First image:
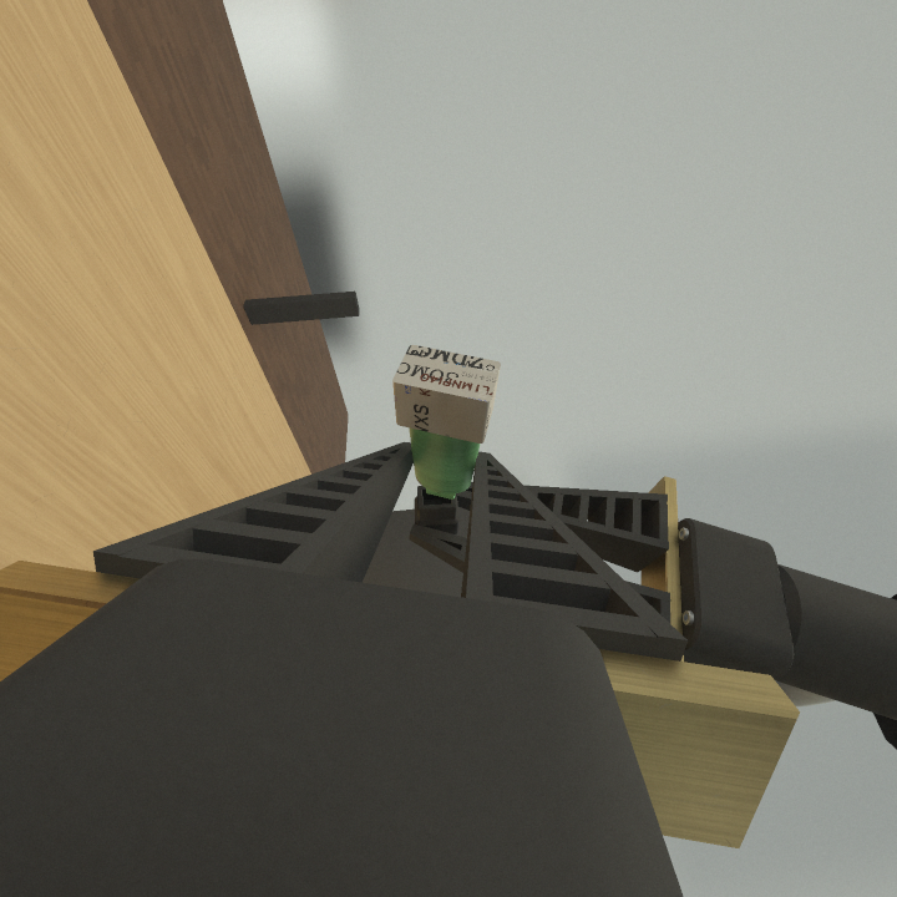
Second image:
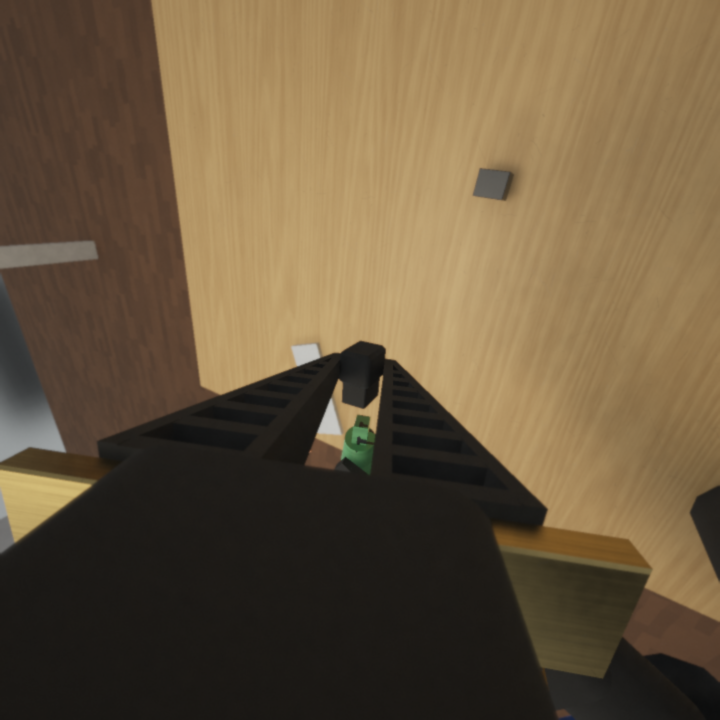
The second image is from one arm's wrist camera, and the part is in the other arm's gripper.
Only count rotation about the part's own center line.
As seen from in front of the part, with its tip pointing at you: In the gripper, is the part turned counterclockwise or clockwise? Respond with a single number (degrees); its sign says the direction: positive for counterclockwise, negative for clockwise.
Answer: +7
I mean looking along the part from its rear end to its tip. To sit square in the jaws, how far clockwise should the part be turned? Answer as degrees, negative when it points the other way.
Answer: -7
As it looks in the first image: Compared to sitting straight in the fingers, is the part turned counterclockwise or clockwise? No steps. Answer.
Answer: clockwise
